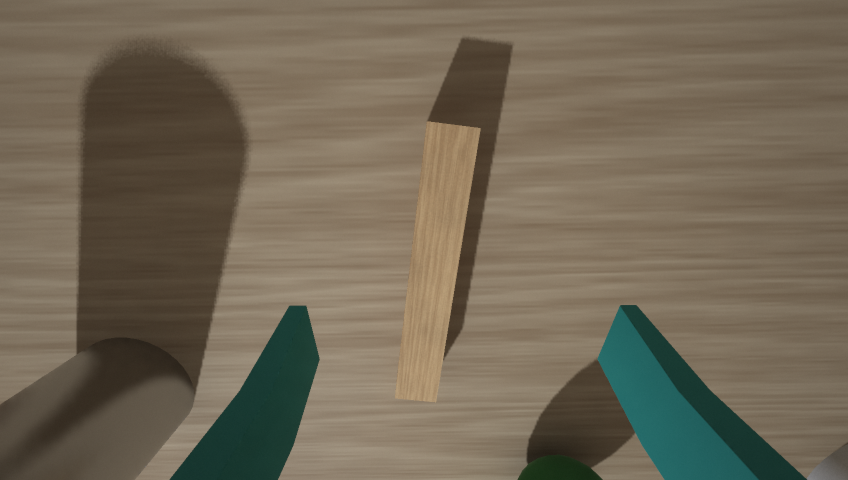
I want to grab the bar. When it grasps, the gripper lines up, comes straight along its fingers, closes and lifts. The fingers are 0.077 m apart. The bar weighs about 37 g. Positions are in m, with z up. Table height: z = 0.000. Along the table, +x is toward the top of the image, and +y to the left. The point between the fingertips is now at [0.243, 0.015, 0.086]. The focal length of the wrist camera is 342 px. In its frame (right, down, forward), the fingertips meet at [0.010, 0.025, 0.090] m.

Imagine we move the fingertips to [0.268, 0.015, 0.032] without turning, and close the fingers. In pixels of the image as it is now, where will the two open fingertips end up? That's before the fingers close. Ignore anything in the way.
[351, 198] and [548, 198]

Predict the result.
The fingers miss it, and close on air.
